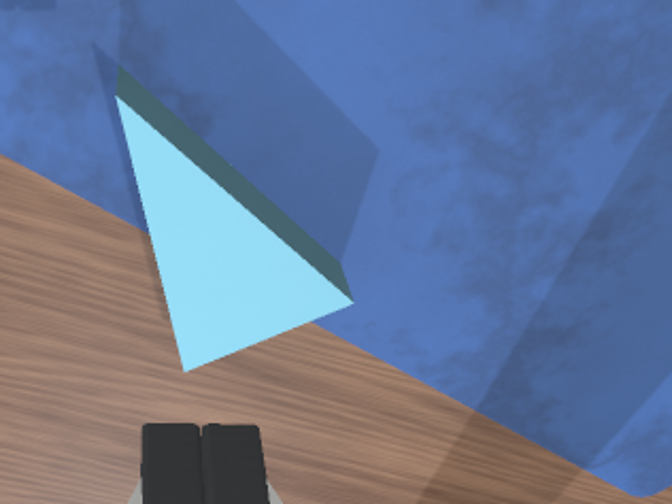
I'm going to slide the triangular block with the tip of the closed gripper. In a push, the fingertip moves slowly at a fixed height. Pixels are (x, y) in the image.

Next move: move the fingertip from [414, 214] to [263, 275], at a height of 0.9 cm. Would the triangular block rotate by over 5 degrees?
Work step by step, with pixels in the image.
In the image, it goes mostly left.
The center of mass is at [220, 250]. Projected to the push's height, it's at [220, 244].
The push's line passes below the center of mass.
Pushing left, below the center of mass, turns it clockwise.
Answer: Yes
